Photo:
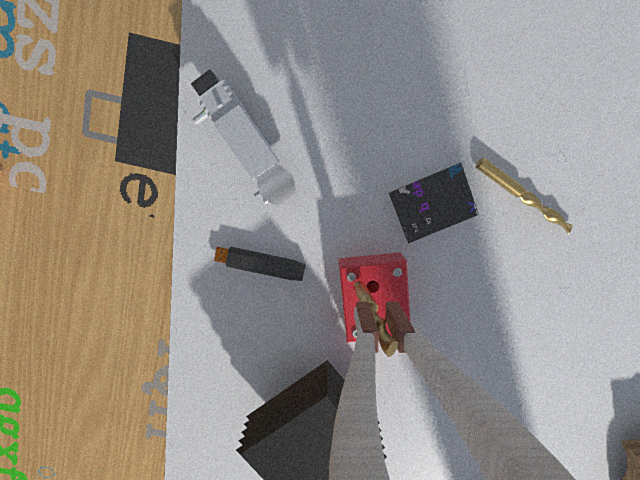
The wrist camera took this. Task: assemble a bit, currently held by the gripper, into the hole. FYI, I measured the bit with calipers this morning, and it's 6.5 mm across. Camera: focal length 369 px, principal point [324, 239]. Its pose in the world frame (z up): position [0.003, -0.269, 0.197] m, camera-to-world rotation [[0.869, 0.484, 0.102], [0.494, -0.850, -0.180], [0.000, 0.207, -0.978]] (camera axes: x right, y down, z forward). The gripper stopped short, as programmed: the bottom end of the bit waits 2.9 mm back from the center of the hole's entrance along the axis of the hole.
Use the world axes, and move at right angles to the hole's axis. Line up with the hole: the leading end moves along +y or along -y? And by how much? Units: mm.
+y, 2 mm
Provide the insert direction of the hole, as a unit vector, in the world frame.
[0.00, 0.00, -1.00]
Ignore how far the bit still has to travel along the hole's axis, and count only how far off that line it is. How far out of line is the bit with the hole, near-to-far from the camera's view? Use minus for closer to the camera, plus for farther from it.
-3 mm
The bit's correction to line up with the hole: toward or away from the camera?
Away
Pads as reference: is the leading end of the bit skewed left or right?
left
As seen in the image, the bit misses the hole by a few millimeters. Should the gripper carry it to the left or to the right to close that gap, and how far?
To the right, 6 mm
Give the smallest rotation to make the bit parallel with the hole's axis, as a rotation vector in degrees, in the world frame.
[2, -5, 0]
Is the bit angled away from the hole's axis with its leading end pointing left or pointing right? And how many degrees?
left, 5°
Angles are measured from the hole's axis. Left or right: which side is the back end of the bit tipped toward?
Right
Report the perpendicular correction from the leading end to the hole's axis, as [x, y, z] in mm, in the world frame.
[6.8, 2.5, 0.0]
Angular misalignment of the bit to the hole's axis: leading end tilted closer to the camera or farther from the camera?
closer
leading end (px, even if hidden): [359, 286]
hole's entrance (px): [372, 286]
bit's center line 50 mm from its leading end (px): [383, 332]
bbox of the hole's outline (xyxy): [366, 280, 379, 293]
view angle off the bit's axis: 22°
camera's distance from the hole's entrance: 19.2 cm
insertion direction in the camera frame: [0.00, -0.21, 0.98]
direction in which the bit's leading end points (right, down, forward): [-0.09, -0.22, 0.97]
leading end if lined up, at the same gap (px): [373, 288]
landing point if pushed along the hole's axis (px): [358, 284]
